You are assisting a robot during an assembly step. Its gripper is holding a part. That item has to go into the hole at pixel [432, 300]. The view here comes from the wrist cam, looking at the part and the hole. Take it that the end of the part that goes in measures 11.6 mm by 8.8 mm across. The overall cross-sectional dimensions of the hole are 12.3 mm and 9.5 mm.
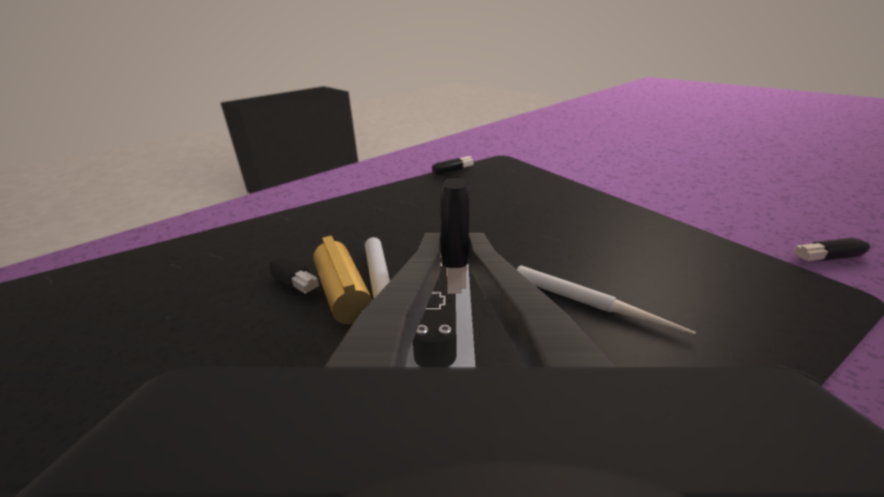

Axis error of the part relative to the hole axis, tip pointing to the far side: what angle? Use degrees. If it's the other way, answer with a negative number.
0
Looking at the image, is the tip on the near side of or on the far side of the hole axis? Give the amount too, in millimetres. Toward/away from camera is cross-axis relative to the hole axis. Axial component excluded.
11.0 mm to the near side
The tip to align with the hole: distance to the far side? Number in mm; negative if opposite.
11.0
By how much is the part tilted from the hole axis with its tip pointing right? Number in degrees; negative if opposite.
-1
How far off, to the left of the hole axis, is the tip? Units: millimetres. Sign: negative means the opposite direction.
-11.1
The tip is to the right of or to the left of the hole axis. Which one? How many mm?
11.1 mm right
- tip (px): [454, 286]
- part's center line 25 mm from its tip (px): [454, 240]
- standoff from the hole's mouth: 16.9 mm
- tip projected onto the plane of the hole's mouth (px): [454, 313]
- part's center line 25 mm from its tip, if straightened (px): [453, 240]
